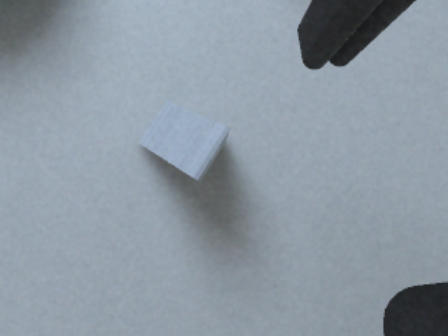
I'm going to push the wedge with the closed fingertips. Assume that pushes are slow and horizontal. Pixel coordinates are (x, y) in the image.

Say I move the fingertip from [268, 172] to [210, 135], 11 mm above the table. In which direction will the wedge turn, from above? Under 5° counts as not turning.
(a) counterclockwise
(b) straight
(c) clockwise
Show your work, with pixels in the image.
In the image, it goes mostly left.
The center of mass is at [190, 144].
The push's line passes above the center of mass.
Pushing left, above the center of mass, turns it counterclockwise.
Answer: a
